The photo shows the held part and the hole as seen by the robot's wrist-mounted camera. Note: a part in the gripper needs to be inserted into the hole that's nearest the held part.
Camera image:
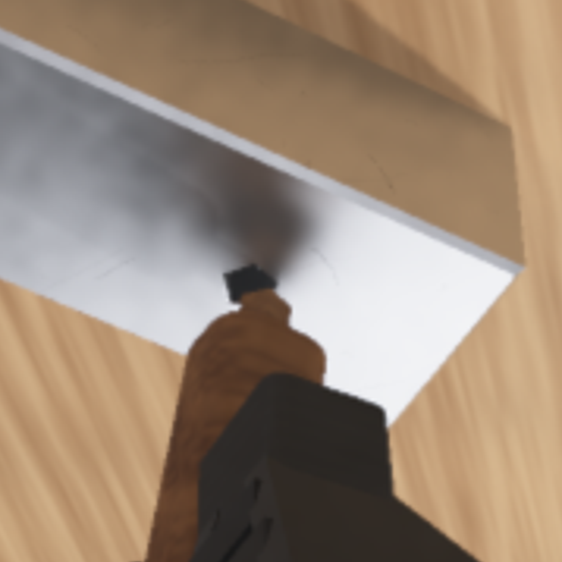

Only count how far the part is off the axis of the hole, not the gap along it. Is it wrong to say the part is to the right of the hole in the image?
No
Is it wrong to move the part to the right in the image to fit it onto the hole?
Yes
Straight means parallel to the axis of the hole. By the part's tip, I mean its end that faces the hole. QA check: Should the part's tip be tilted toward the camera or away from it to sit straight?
The tip should be tilted 5° away from the camera.
